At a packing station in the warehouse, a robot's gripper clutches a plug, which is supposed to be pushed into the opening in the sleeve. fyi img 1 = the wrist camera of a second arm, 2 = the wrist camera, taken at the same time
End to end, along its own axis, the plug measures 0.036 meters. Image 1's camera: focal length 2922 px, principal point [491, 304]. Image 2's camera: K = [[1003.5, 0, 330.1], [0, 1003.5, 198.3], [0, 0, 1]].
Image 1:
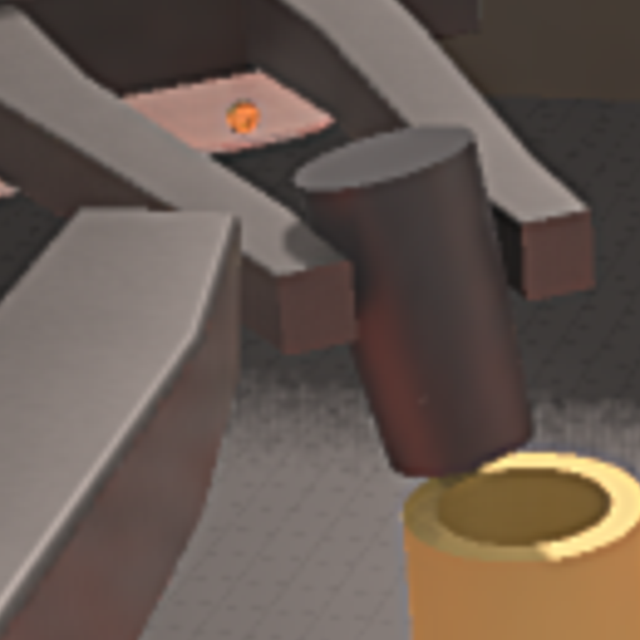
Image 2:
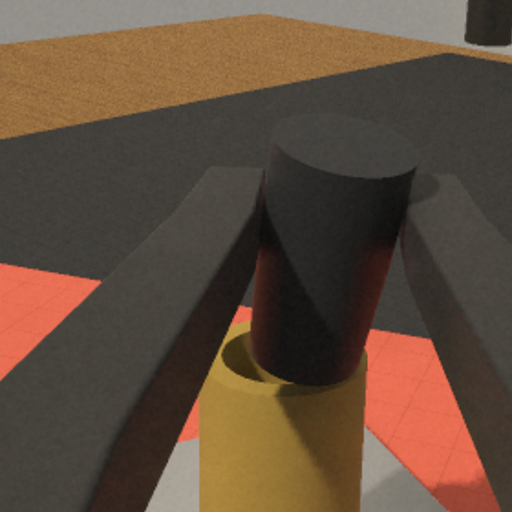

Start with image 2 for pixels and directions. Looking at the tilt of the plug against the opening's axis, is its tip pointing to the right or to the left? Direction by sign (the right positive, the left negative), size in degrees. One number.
-8
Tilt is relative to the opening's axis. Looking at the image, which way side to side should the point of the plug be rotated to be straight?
Right
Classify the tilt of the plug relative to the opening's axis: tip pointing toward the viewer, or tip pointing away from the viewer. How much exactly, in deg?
Away, 9°
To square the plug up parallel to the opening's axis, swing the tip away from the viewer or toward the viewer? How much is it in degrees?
Toward, 9°
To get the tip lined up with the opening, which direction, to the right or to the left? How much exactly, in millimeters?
Left, 3.5 mm
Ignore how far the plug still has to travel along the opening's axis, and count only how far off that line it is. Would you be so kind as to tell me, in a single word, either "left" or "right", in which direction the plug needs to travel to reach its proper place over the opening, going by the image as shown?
left
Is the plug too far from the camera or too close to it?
Too close to the camera, by 8.6 mm.
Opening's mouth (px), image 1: [523, 505]
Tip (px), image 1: [462, 445]
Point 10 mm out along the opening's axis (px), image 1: [519, 427]
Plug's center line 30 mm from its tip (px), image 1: [398, 208]
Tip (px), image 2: [304, 350]
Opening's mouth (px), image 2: [283, 354]
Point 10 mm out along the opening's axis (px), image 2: [284, 299]
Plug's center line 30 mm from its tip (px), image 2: [338, 182]
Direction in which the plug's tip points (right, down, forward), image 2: [-0.17, 0.88, 0.45]
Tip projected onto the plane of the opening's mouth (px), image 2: [303, 379]
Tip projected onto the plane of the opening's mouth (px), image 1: [464, 485]
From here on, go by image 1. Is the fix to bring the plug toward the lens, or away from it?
Toward the lens, 6.4 mm.
